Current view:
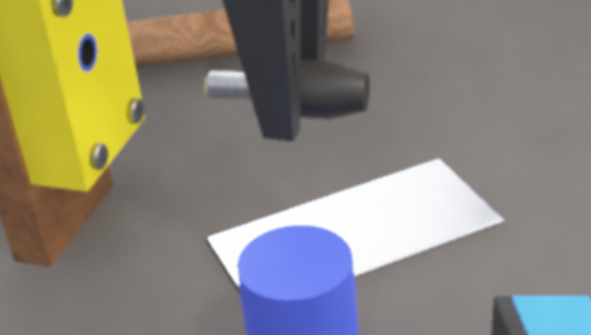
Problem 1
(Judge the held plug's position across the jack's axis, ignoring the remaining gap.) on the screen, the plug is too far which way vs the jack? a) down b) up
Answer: a
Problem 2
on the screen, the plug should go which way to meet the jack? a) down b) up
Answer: b
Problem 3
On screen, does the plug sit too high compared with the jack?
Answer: No
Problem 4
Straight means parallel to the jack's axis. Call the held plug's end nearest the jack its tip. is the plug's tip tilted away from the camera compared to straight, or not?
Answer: no
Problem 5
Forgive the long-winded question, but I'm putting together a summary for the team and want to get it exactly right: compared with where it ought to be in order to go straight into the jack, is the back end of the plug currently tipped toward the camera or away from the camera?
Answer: Away
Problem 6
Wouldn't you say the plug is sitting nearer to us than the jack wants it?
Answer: No
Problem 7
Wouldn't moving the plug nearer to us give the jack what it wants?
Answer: Yes
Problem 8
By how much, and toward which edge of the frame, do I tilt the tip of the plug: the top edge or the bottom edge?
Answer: 2° toward the top edge
